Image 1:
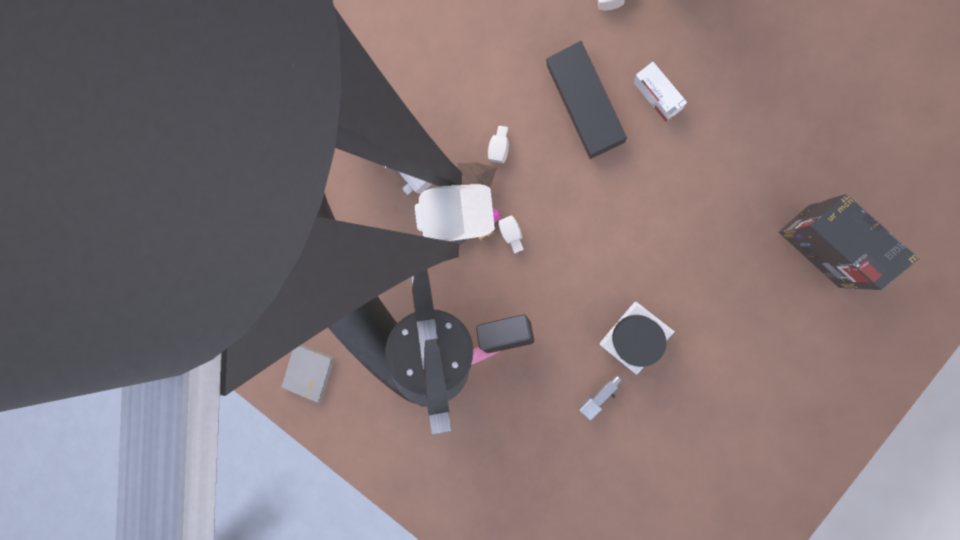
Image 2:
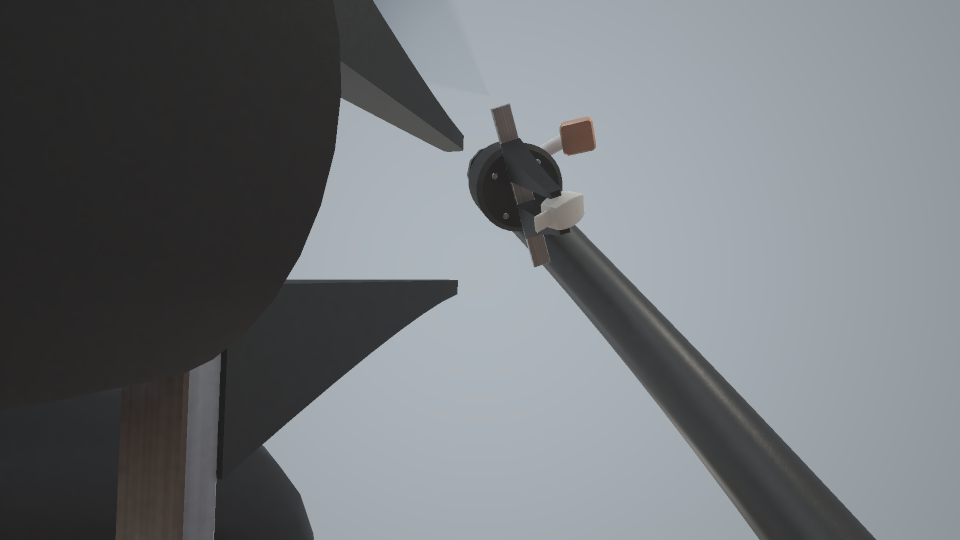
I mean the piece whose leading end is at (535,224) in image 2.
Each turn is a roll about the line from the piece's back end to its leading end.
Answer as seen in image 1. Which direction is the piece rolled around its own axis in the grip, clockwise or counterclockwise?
Counterclockwise
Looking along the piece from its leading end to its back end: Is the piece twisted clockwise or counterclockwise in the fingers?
Clockwise
